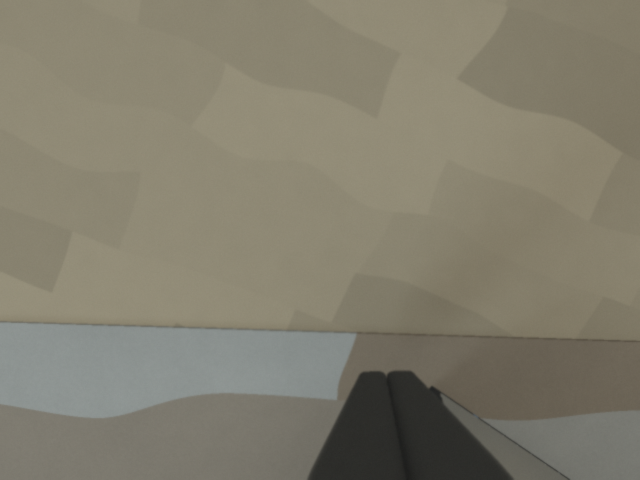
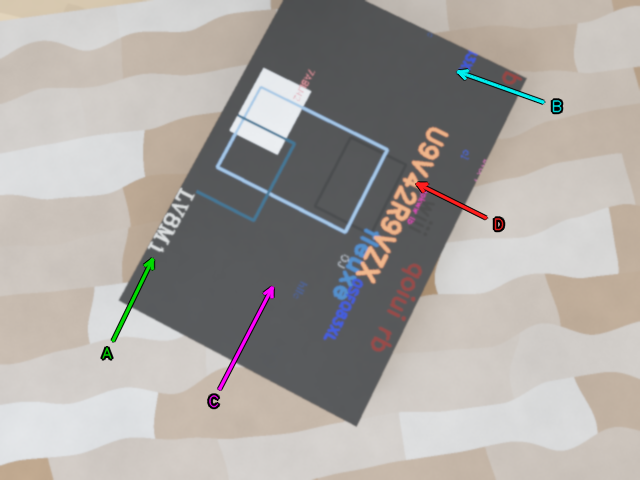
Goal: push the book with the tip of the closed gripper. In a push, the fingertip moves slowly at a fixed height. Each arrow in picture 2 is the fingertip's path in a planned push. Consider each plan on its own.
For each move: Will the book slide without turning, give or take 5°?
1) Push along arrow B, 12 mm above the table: No.
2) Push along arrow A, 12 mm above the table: No.
